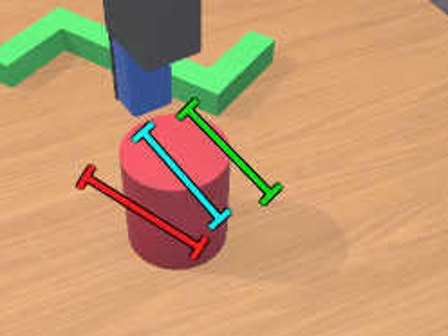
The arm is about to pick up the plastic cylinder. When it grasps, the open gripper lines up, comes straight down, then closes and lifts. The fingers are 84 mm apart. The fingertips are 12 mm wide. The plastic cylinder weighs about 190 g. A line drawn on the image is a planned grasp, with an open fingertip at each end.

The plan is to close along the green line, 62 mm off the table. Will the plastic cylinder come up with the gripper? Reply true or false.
false
